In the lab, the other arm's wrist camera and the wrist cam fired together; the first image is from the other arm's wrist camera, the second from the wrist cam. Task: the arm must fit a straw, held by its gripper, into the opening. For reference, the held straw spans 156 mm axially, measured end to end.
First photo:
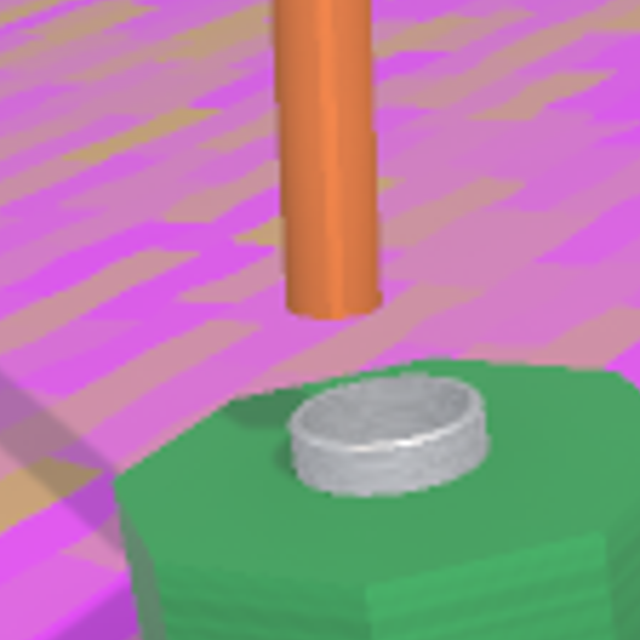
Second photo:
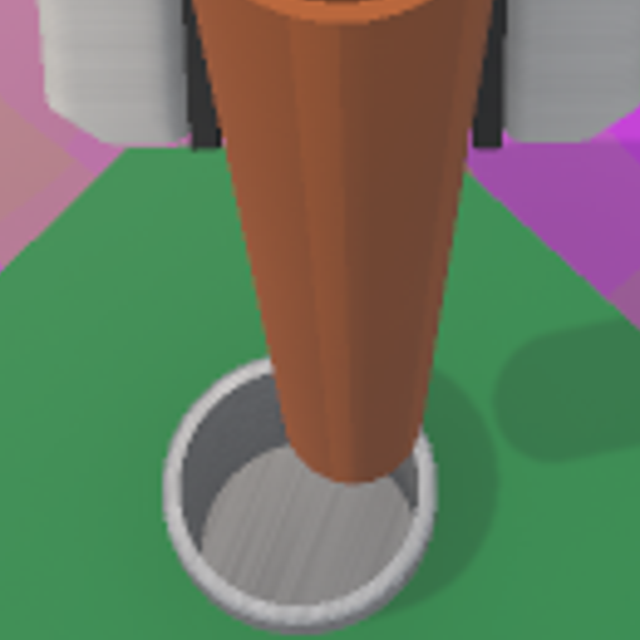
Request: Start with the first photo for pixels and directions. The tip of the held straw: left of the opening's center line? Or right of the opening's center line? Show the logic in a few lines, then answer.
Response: Leading end at (334, 305), opening at (385, 408)
Gap along the axis ≈ 11.6 mm
Pushed straight in, it lands at (347, 402)
Its miss has a component of 36.7 px left
Scale that way ≈ 8.83 px/mm
Offset = 36.7 / 8.83 = 4.2 mm
Final answer: left
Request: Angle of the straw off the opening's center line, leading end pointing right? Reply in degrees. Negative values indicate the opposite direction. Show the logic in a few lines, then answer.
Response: Leading end at (334, 305)
30 mm back along its center line: (322, 37)
If it were straight, that would be at (296, 41)
The difference has a component of 26.5 px right
At about 9.33 px/mm, that's 26.5 / 9.33 = 2.8 mm
Its tail end leans asin(2.8 / 30) = 5° that way, so its leading end points left
Final answer: -5
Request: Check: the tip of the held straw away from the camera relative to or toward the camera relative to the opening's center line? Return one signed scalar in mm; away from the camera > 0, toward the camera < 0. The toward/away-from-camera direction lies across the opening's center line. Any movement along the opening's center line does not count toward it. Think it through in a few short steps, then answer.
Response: Leading end at (334, 305), opening at (385, 408)
Gap along the axis ≈ 11.6 mm
Pushed straight in, it lands at (347, 402)
Its miss has a component of 11.5 px away from the camera
Scale that way ≈ 3.06 px/mm
Offset = 11.5 / 3.06 = 3.8 mm
Final answer: 3.8
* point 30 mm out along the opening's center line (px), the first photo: (350, 150)
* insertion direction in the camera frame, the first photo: [0.09, 0.91, 0.41]
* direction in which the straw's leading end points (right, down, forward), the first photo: [0.00, 0.93, 0.37]
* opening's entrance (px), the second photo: (299, 485)
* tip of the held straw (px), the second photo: (353, 414)
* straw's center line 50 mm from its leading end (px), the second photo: (351, 326)
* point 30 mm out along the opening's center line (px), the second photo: (285, 406)
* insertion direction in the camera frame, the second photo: [-0.01, 0.31, 0.95]
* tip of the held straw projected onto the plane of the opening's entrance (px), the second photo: (355, 444)
